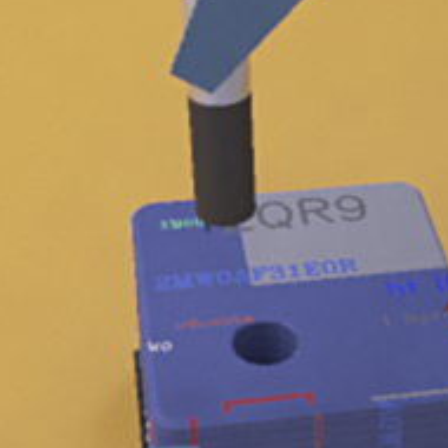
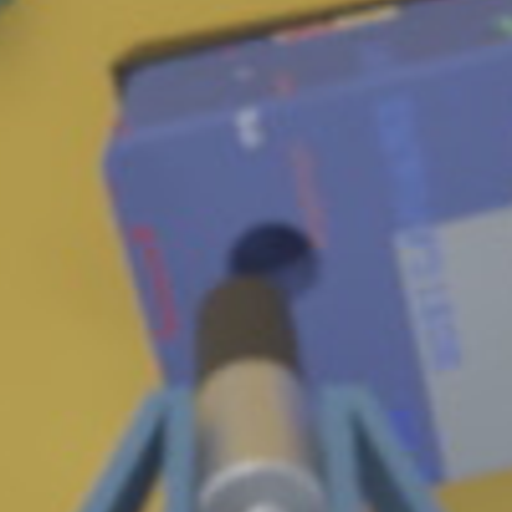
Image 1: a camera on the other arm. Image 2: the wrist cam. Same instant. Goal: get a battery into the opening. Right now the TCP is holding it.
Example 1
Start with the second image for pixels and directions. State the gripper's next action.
Shift the battery 4 mm to the right and 6 mm further from the camera. Then slide it straight in.
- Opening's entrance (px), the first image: (265, 341)
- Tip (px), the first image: (225, 211)
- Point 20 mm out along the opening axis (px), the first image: (264, 255)
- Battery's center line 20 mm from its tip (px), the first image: (220, 109)
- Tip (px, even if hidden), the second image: (244, 319)
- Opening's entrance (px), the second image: (273, 267)
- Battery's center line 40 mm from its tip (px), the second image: (261, 499)
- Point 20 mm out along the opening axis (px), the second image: (277, 327)
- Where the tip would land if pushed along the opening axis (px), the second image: (243, 223)
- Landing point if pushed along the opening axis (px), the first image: (229, 353)
